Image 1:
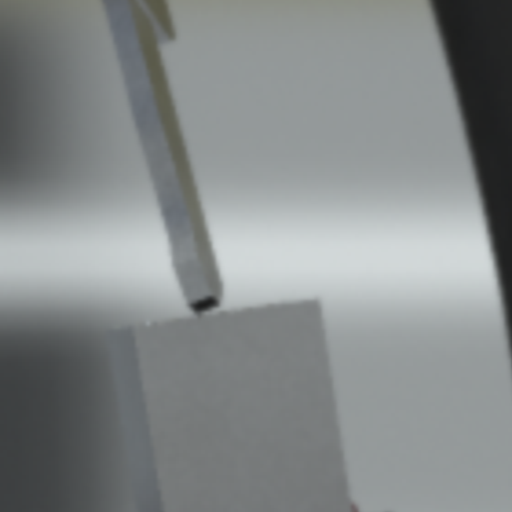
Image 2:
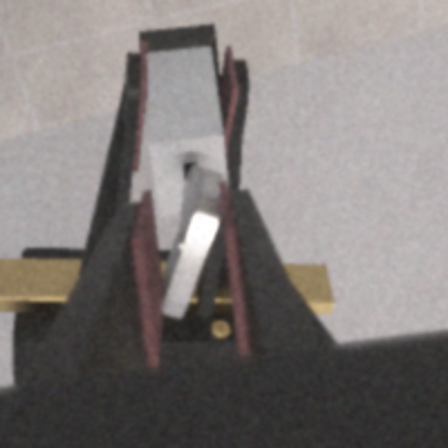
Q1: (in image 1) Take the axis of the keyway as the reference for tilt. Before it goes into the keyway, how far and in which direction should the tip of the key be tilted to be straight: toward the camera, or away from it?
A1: 28° away from the camera
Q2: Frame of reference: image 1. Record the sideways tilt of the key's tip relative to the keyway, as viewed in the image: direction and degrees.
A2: Right, 5°
